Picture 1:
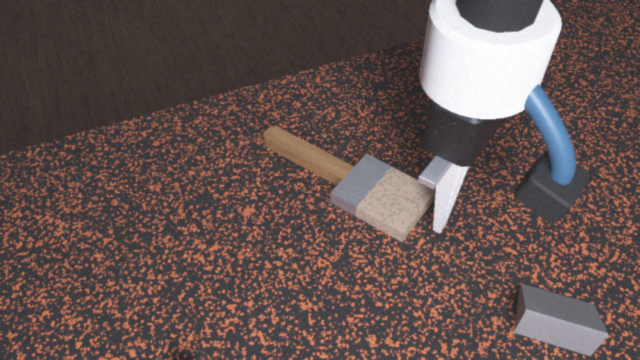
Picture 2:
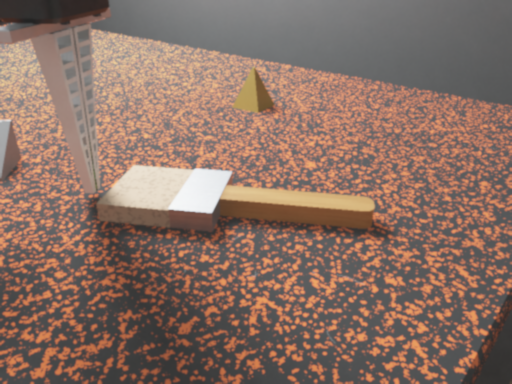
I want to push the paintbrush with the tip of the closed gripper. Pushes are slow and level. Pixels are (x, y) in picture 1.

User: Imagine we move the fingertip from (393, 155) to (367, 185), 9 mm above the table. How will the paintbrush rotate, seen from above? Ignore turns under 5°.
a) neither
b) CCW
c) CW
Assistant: c
